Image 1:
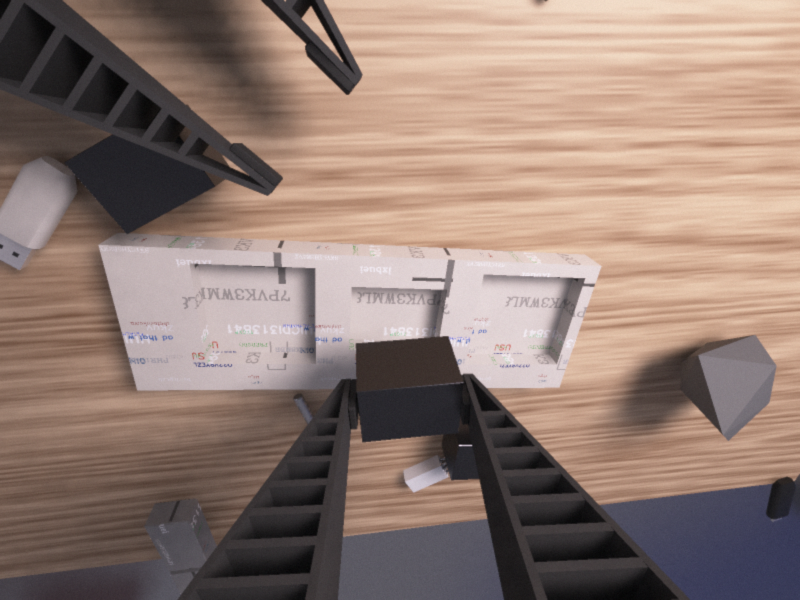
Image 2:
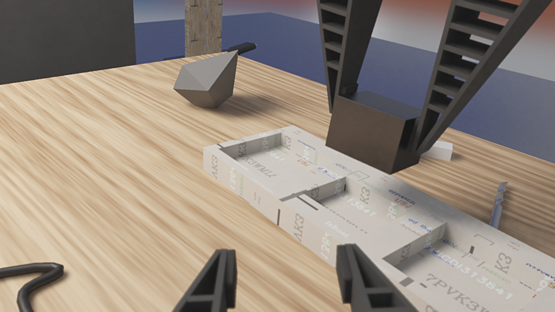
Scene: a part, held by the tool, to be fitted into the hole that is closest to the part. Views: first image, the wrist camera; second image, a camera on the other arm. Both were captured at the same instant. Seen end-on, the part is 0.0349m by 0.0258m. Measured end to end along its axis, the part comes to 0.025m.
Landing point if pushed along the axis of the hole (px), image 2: (363, 198)
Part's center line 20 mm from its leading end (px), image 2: (382, 113)
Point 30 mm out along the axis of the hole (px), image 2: (365, 144)
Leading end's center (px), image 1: (402, 364)
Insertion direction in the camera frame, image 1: [-0.12, -0.46, 0.88]
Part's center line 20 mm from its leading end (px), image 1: (409, 403)
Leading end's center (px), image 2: (371, 154)

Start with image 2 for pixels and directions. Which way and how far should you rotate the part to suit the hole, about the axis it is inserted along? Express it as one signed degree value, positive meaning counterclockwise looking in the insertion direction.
-7.0°
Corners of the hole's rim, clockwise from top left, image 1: (351, 286), (447, 289), (437, 350), (349, 350)

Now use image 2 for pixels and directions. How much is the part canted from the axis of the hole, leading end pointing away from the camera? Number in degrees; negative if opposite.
-4.6

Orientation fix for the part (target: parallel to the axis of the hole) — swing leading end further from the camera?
Yes
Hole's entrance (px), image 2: (354, 202)
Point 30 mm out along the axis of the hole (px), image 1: (406, 361)
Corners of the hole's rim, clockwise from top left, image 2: (301, 192), (346, 176), (410, 212), (365, 233)

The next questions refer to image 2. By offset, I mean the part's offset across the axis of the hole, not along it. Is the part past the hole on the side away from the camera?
Yes

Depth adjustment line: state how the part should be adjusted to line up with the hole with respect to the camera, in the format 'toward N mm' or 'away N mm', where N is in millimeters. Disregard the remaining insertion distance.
toward 5.3 mm
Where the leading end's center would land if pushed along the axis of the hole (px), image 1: (396, 333)
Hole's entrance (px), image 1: (397, 320)
